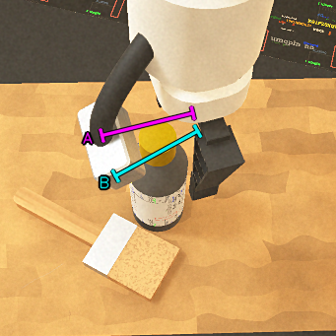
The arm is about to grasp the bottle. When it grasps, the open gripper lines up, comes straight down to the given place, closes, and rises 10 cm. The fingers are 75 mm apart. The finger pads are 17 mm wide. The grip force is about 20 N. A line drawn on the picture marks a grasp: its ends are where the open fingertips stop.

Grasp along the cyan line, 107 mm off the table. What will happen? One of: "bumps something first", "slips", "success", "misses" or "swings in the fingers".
success
